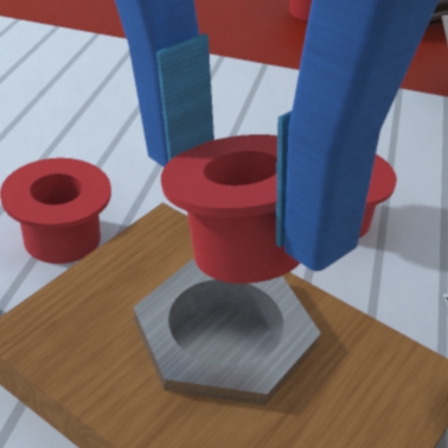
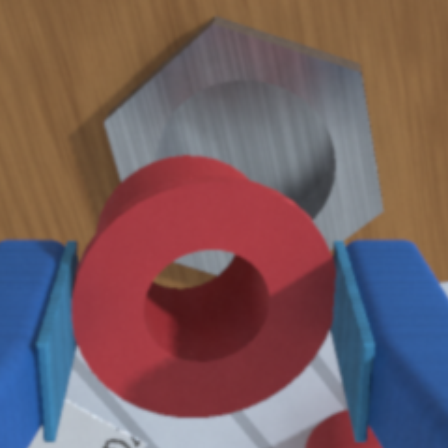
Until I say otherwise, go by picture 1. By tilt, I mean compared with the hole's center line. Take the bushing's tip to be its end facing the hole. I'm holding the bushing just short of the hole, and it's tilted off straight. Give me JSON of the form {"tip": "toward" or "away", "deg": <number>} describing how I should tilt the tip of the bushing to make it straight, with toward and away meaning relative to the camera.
{"tip": "away", "deg": 8.8}
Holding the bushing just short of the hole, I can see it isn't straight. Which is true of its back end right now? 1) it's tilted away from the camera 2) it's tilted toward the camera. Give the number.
1
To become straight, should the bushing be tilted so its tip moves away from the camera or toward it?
It should be tilted so its tip moves away from the camera.
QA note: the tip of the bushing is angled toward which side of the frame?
Right
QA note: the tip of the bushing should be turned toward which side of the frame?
Left
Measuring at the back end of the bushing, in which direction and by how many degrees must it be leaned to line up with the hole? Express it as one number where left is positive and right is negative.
-10.9°
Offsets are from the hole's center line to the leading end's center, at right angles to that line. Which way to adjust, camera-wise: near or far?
Far.
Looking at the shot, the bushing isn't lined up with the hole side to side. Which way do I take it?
Left
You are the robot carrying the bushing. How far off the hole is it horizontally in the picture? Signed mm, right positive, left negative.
+4 mm
